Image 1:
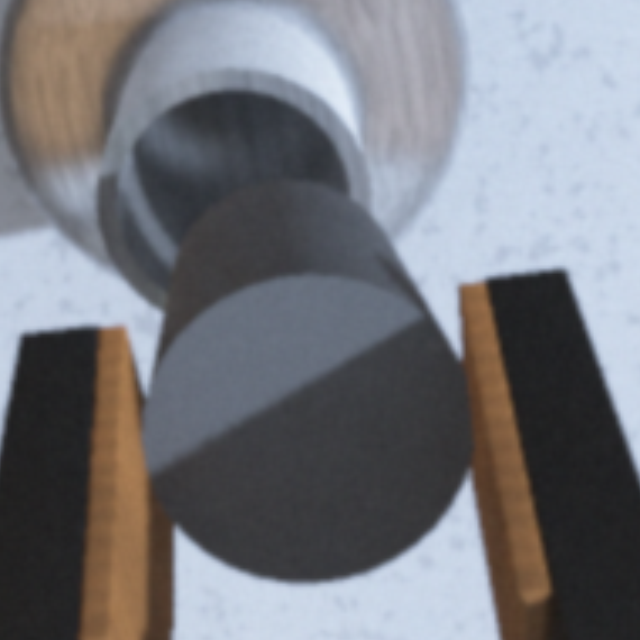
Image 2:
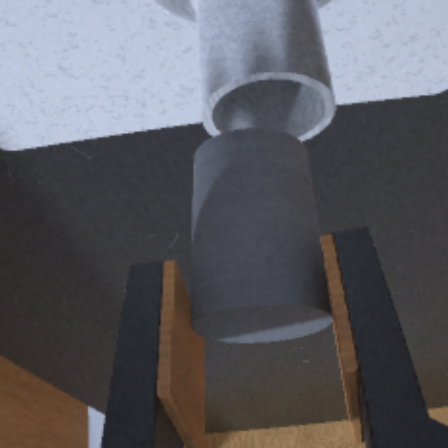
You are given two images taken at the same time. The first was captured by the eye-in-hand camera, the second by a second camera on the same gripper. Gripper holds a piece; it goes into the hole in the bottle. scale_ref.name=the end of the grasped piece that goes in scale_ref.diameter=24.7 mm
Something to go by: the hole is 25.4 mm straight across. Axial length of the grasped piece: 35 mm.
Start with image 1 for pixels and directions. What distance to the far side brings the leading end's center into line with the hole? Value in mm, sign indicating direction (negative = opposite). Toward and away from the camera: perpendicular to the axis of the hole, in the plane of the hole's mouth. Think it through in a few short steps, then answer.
Image 1: leading end at (285, 290), hole at (234, 203)
Image 2: leading end at (250, 157), hole at (269, 113)
Let g be the gap along the axis, d the offset away from image 1's camera, and s the offset to the right in image 1
s ≈ 5.0 mm
In image 1 it looks 8.7 mm out along the axis: 0.29 g + 0.96 d - 0.05 s = 8.7
In image 2 it looks 8.5 mm out along the axis: 0.82 g - 0.57 d - 0.02 s = 8.5
Solving: g = 14.0 mm, d = 5.1 mm
Answer: -5.1
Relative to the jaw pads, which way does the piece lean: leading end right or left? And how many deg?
Left, 4°
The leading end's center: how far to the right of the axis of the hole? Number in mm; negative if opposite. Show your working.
Leading end at (285, 290), hole at (234, 203)
Gap along the axis ≈ 14.0 mm
Pushed straight in, it lands at (281, 246)
Its miss has a component of 45.9 px right
Scale that way ≈ 9.2 px/mm
Offset = 45.9 / 9.2 = 5.0 mm
Answer: +5.0
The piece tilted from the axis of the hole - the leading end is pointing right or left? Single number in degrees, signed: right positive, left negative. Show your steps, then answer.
Leading end at (285, 290)
30 mm back along its center line: (305, 407)
If it were straight, that would be at (296, 417)
The difference has a component of 9.2 px right
At about 12.26 px/mm, that's 9.2 / 12.26 = 0.8 mm
Its tail end leans asin(0.8 / 30) = 2° that way, so its leading end points left
Answer: -2
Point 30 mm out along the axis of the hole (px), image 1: (233, 301)
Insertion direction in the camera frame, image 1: [-0.02, -0.31, 0.95]
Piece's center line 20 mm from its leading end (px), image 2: (256, 248)
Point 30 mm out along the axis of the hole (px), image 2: (283, 236)
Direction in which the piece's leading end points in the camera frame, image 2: [-0.05, -0.91, 0.42]
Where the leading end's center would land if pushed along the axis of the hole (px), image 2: (245, 102)
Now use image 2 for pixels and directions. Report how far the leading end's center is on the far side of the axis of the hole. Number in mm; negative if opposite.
-5.2
